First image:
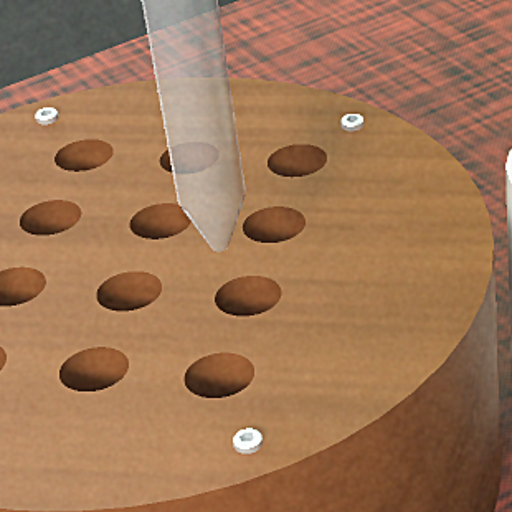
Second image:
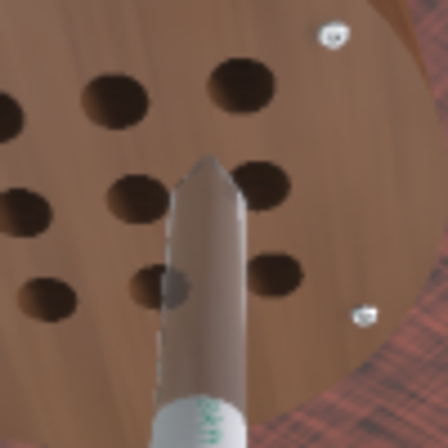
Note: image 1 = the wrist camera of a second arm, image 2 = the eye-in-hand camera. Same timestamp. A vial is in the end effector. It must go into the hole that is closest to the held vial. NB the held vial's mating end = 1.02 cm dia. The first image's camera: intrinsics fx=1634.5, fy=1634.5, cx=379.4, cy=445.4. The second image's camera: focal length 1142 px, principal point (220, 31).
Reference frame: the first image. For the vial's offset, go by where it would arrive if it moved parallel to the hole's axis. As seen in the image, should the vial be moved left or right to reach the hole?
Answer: Left
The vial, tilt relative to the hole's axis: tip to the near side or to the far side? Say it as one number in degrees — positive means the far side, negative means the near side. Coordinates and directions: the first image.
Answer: -1
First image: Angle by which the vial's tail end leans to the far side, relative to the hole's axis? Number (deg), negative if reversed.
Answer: 1
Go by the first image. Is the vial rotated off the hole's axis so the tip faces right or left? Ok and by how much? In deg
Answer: 0°
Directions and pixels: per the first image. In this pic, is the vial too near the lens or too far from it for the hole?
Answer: Too far
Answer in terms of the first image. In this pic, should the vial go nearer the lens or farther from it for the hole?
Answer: Nearer
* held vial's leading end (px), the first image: (220, 246)
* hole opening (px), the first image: (219, 375)
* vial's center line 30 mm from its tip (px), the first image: (191, 69)
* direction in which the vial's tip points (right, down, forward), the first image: [0.07, 0.75, 0.66]
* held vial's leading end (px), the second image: (208, 162)
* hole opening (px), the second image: (241, 86)
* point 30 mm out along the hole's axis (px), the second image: (244, 207)
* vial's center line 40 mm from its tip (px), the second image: (200, 376)
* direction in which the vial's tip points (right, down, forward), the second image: [0.01, -0.52, 0.85]
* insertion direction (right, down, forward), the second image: [0.00, -0.52, 0.85]
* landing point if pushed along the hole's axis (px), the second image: (209, 80)
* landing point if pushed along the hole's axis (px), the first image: (238, 356)
